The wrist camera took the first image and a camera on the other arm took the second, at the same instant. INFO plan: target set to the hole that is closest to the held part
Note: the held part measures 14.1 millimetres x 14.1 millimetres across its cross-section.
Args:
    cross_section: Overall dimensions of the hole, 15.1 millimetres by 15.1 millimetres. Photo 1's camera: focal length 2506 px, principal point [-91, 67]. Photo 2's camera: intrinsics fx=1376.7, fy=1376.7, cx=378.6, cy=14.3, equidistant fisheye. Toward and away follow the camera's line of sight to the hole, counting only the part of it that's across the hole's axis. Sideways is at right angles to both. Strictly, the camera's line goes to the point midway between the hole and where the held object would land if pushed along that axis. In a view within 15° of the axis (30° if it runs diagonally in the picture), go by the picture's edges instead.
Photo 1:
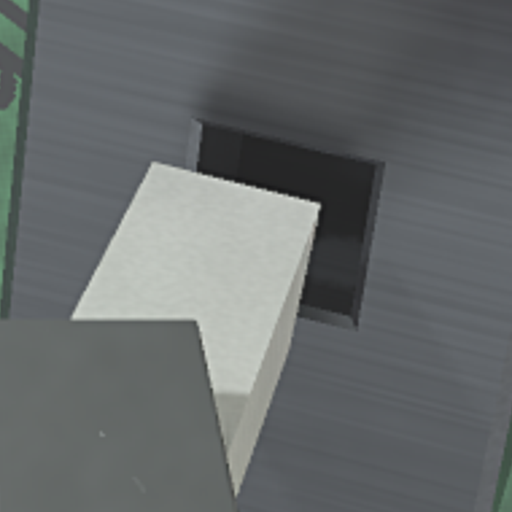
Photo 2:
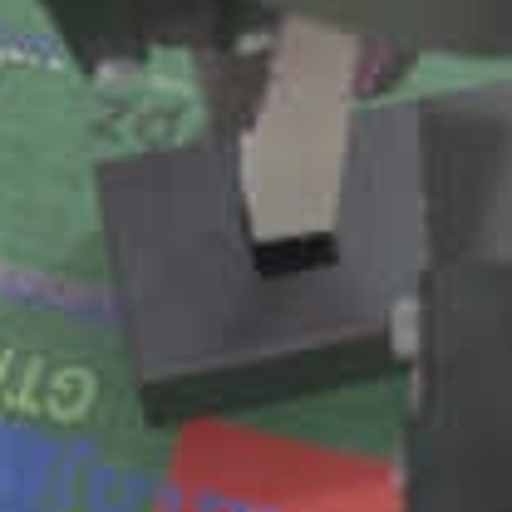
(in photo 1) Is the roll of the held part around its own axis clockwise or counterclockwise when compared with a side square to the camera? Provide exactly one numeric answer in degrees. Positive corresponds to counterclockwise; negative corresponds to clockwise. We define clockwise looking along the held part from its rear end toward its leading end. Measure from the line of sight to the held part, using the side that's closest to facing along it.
10
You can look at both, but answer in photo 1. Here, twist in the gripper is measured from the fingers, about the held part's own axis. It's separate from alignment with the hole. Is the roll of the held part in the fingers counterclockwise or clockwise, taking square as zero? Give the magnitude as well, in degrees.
clockwise, 7°
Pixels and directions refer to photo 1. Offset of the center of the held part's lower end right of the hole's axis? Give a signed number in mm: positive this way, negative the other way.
-2.7
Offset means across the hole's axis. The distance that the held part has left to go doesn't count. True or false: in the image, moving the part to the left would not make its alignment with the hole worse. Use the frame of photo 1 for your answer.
False
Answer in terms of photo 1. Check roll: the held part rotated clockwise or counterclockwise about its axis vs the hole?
clockwise
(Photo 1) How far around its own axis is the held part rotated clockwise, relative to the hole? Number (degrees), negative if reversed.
3
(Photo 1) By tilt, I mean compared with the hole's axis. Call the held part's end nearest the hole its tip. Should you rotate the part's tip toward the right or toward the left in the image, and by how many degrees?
Toward the right, 3°
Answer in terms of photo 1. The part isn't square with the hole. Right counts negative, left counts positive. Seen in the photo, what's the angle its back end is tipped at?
-3°
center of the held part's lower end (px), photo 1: [221, 256]
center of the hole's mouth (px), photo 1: [274, 225]
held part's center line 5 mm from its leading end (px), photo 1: [209, 284]
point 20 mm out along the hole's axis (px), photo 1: [214, 340]
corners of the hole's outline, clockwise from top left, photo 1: [199, 128], [374, 168], [348, 321], [179, 279]
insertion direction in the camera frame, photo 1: [0.36, -0.40, 0.84]
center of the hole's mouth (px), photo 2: [290, 233]
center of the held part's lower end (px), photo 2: [287, 199]
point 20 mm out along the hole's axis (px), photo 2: [289, 176]
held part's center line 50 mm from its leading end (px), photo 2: [297, 42]
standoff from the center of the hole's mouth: 7.5 mm
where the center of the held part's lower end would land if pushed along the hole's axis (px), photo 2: [287, 220]
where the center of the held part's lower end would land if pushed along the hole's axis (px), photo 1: [243, 216]
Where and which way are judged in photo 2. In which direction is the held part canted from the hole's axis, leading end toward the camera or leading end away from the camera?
away
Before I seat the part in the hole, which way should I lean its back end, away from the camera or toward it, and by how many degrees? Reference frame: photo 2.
Away from the camera, by 3 degrees.
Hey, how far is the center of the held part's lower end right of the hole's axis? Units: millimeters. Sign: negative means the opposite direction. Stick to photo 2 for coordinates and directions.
-0.4
